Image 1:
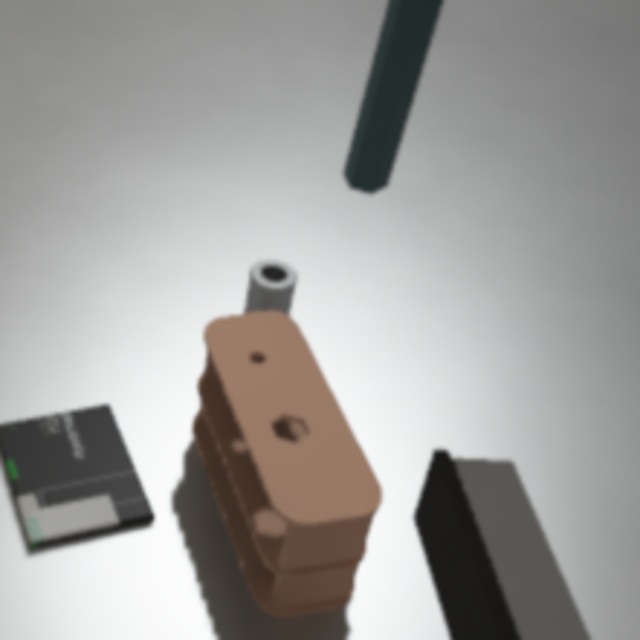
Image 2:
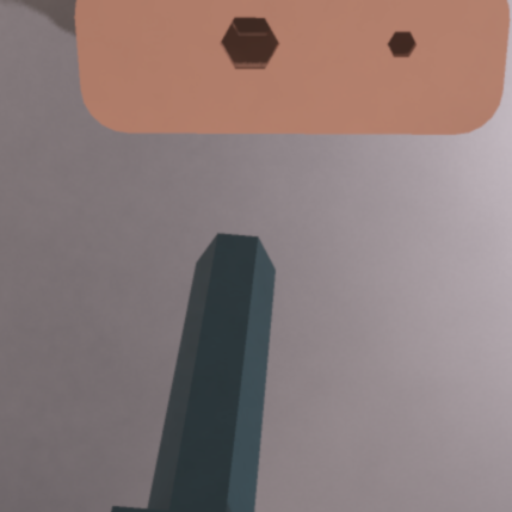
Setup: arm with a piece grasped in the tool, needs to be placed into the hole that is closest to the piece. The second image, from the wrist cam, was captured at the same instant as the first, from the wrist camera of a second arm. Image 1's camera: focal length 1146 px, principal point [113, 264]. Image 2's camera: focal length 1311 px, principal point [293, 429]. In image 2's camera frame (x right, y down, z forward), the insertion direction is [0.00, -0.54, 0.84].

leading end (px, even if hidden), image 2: [236, 263]
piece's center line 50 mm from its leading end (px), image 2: [202, 497]
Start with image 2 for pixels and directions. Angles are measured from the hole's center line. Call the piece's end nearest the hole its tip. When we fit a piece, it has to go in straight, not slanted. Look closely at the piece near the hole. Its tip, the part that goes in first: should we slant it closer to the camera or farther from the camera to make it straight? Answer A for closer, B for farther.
B
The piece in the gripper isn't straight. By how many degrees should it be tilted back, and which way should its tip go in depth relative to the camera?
1.7°, tip away from the camera
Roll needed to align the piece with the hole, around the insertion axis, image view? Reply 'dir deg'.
ccw 4.4
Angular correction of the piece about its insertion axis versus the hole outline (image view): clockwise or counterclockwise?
counterclockwise
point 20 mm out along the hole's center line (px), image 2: [246, 78]
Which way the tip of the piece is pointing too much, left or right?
It points too much to the right.
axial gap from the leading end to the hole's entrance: 80 mm
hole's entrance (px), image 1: [290, 428]
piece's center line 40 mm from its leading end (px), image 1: [409, 23]
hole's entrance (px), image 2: [249, 43]
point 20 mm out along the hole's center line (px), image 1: [301, 375]
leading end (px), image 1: [364, 182]
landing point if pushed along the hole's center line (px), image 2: [250, 73]
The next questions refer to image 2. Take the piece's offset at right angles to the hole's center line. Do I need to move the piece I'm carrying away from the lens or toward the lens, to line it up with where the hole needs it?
I need to move it toward the lens.
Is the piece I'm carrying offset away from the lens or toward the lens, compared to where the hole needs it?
It's offset away from the lens.
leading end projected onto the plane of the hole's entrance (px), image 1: [308, 425]
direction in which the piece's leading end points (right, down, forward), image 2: [0.03, -0.56, 0.83]
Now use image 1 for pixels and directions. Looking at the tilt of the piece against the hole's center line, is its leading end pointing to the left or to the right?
left
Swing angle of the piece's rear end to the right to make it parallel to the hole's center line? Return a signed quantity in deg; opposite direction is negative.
-2.3
